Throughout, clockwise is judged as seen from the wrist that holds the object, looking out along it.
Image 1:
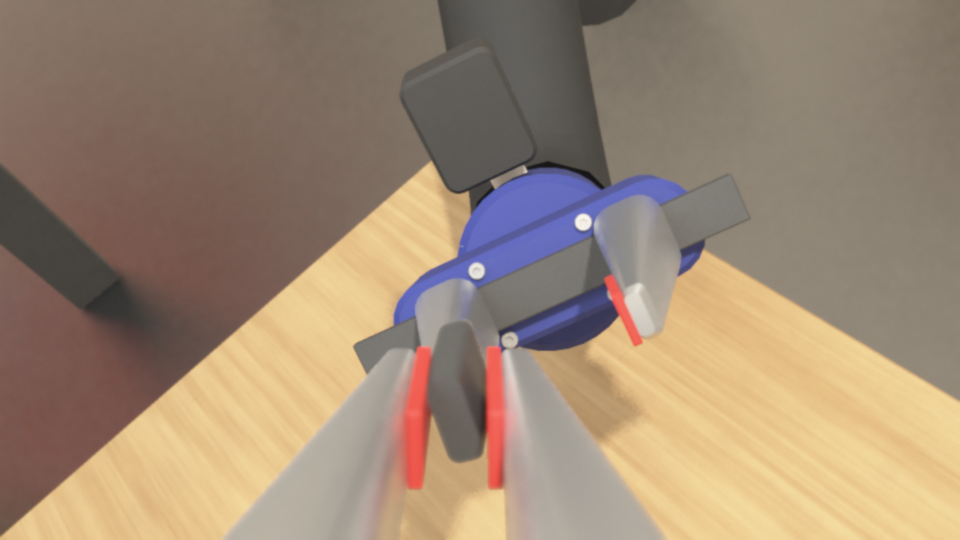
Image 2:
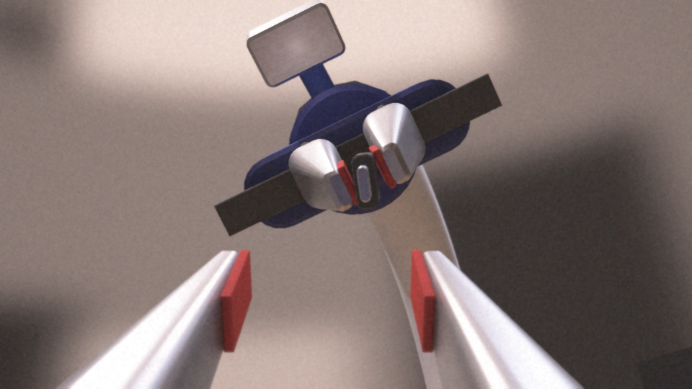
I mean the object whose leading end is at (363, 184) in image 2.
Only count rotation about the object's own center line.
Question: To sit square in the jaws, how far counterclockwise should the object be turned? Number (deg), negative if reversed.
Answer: -18
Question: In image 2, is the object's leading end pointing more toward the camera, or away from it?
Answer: toward
